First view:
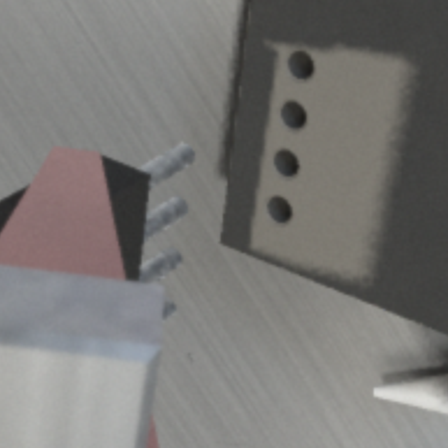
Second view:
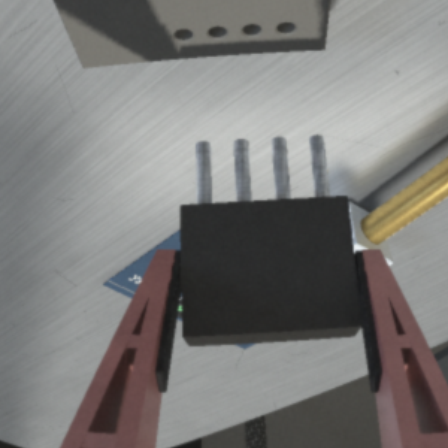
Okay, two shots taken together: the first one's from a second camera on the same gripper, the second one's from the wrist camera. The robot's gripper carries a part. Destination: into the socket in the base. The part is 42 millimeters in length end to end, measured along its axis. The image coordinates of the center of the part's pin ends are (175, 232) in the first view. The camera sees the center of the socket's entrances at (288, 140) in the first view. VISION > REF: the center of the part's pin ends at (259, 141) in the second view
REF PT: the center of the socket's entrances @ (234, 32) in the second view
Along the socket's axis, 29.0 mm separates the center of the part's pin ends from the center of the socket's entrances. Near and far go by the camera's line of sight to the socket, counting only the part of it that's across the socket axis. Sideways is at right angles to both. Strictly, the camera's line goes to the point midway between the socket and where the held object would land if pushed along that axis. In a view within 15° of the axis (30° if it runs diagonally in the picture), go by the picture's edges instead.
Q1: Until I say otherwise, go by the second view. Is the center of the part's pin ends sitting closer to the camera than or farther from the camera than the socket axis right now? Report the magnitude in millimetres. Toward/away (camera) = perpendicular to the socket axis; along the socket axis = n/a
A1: farther, 1 mm
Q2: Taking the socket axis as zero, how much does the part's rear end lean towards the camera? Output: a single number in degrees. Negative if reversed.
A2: +0.1
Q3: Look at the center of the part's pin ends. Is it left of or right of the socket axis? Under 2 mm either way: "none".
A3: right
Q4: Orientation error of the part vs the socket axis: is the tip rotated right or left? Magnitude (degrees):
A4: right, 0.3°
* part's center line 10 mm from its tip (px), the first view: (134, 259)
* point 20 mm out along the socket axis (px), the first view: (218, 185)
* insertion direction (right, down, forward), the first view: [0.54, -0.40, 0.74]
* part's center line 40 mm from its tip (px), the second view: (271, 328)
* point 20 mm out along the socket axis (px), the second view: (238, 104)
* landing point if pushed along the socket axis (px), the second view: (252, 33)
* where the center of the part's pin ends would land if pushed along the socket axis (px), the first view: (280, 163)
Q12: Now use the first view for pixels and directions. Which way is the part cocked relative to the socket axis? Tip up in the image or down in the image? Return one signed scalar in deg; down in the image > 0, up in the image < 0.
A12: +0.1
